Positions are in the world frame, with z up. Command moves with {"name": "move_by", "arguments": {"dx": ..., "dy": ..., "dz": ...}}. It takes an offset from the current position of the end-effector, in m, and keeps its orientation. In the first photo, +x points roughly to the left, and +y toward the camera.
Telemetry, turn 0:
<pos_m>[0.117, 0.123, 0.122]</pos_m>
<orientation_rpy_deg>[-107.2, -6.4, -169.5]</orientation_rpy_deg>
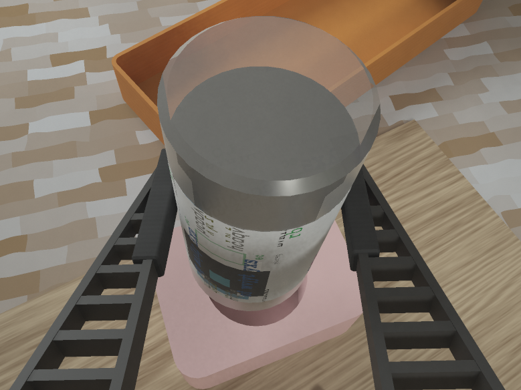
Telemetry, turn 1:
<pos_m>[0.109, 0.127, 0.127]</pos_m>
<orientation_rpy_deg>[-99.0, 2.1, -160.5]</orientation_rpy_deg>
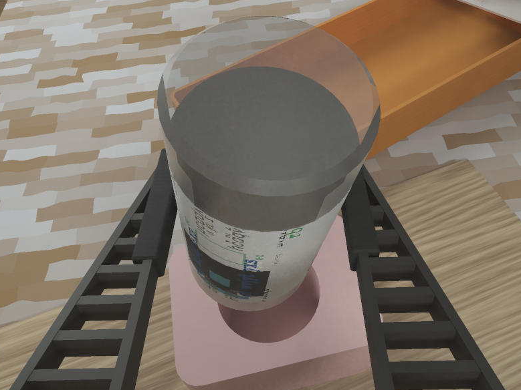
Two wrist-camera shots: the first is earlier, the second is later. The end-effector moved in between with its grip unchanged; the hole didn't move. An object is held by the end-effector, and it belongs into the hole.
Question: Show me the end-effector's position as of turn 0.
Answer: [0.117, 0.123, 0.122]

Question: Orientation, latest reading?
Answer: [-99.0, 2.1, -160.5]
